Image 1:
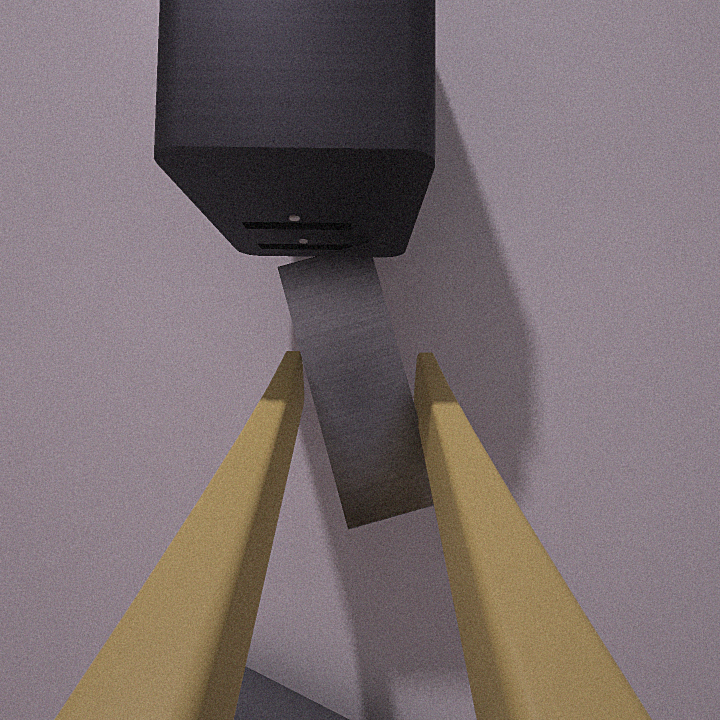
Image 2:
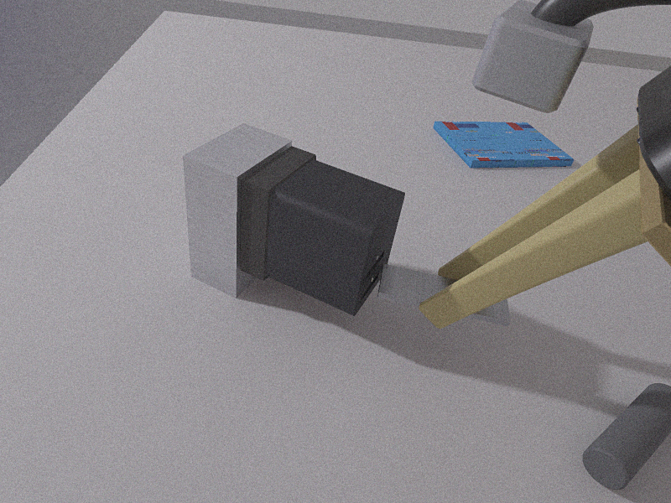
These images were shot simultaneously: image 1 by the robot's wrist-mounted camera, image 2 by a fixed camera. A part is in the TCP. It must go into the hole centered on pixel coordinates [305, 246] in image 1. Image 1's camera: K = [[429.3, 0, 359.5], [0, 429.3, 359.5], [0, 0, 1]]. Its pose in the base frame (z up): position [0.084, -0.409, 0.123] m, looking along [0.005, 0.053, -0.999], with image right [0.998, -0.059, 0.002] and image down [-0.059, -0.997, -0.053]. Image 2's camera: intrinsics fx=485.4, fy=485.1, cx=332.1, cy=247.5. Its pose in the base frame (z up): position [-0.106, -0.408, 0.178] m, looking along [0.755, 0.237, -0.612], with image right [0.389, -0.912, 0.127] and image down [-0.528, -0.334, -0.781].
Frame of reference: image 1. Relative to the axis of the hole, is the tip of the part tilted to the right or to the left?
Left
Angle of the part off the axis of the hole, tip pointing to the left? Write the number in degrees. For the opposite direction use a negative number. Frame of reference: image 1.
16
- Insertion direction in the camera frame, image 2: [-0.88, -0.37, 0.29]
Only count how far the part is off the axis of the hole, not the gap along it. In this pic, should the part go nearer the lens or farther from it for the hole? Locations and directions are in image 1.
Farther
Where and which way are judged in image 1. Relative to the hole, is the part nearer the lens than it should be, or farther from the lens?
Nearer
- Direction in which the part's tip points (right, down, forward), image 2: [-0.97, -0.21, 0.08]
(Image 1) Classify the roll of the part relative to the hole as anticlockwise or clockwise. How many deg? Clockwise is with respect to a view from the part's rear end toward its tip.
0°
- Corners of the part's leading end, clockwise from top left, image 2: (383, 263), (378, 292), (377, 297), (382, 268)
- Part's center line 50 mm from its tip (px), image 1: (379, 459)
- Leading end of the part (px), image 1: (323, 256)
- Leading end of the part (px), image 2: (380, 279)
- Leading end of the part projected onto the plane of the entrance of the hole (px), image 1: (323, 243)
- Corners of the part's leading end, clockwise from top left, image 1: (277, 266), (368, 241), (368, 246), (279, 270)
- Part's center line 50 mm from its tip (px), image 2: (480, 302)
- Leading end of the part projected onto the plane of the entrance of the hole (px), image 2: (374, 277)
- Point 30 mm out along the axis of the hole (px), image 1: (303, 368)
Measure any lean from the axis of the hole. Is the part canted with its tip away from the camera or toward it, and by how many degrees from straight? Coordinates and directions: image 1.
Tip away from the camera, 2°
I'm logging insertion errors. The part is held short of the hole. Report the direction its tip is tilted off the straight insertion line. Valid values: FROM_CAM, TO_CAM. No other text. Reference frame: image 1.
FROM_CAM
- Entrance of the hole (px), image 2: (369, 286)
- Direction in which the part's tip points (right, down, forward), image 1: [-0.27, -0.96, 0.05]
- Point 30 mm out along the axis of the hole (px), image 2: (426, 311)
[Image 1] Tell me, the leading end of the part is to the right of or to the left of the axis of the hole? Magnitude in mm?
Right, 4.3 mm
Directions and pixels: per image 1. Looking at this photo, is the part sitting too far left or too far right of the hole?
It's sitting too far right.
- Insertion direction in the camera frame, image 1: [0.01, -1.00, 0.05]
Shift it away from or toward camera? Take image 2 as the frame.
Toward
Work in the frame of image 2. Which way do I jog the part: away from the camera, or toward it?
toward
